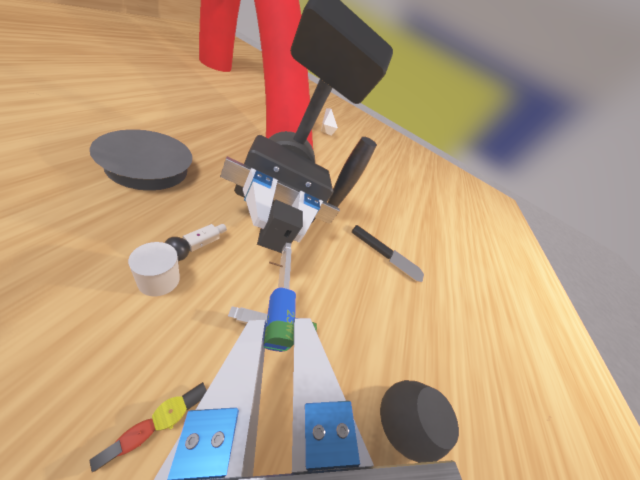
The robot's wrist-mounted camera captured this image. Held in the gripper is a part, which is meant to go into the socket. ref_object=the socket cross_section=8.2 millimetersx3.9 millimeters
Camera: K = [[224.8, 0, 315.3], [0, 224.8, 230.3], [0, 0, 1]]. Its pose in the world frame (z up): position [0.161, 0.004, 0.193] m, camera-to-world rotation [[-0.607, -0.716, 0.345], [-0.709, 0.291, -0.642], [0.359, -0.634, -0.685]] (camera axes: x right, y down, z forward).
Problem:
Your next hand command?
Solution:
It's lined up and straight, so push it straight in.
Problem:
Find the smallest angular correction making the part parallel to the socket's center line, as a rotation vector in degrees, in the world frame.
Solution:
[0, 0, 0]
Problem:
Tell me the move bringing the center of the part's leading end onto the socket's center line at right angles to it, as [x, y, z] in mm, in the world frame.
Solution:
[0.1, 0.1, -0.1]
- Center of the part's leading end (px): (286, 246)
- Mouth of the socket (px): (287, 233)
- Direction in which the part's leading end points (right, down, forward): [-0.04, -0.64, 0.77]
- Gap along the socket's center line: 14.0 mm
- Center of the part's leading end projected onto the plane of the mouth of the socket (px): (287, 233)
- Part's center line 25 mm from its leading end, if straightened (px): (284, 273)
